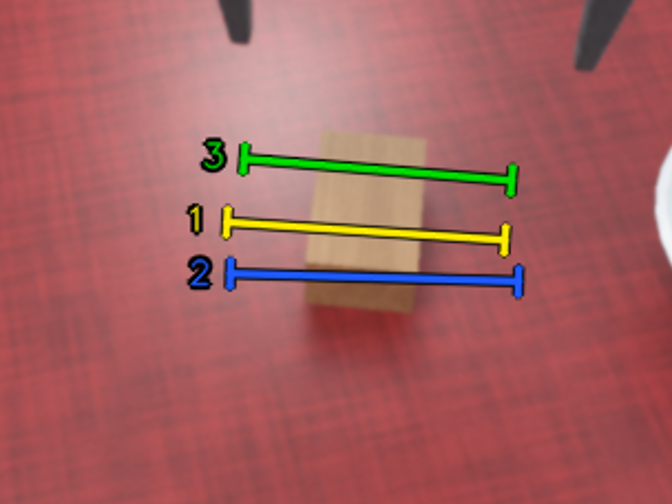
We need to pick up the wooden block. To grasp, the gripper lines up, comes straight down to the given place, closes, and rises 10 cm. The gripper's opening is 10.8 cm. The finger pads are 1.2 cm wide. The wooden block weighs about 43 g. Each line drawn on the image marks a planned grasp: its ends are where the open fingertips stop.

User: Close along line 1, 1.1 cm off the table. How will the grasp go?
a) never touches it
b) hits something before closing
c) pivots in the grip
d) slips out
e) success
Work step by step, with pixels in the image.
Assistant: Open fingertips: (227, 222) and (504, 240)
Way in: clear.
The fingers overlap it by 1.7 cm from their tips.
Width at the pads: 4.1 cm
Once gripped, the pads press on it head-on.
Weight: about 43 g
Center of mass: (366, 219), 0.3 cm horizontally from the middle of where it's gripped
The pads can hold that.
Answer: e
